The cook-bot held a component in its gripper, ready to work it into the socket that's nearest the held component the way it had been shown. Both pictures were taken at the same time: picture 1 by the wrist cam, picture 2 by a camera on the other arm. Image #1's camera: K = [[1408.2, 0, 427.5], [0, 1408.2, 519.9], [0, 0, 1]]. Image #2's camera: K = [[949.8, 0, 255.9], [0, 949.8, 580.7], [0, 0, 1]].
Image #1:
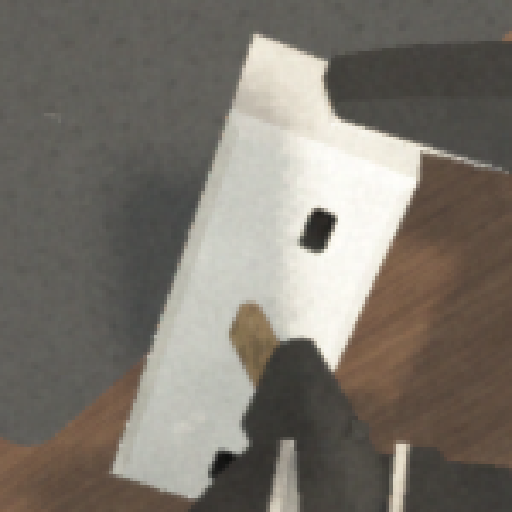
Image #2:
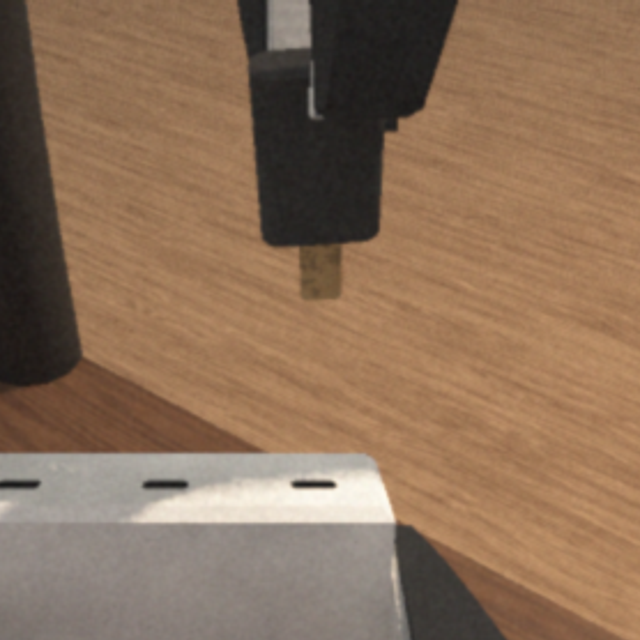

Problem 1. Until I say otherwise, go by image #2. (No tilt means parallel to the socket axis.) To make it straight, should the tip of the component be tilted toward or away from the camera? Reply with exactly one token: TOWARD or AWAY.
TOWARD

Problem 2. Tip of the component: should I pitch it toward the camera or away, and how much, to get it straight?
Toward, 32.0°

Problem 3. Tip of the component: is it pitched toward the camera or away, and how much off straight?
Away, 32.0°

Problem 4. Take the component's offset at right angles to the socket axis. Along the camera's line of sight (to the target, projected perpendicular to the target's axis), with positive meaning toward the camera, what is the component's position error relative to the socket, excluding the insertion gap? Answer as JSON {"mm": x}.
{"mm": -7.0}

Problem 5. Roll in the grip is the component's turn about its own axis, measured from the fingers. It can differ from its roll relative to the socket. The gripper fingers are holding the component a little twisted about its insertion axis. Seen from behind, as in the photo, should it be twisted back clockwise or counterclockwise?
Counterclockwise

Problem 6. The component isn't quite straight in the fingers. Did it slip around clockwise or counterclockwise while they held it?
It slipped around clockwise, 26.4 degrees.

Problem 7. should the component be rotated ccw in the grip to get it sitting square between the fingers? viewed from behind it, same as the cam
yes

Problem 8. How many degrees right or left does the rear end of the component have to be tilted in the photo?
2.0° right.

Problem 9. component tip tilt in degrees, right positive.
2.0
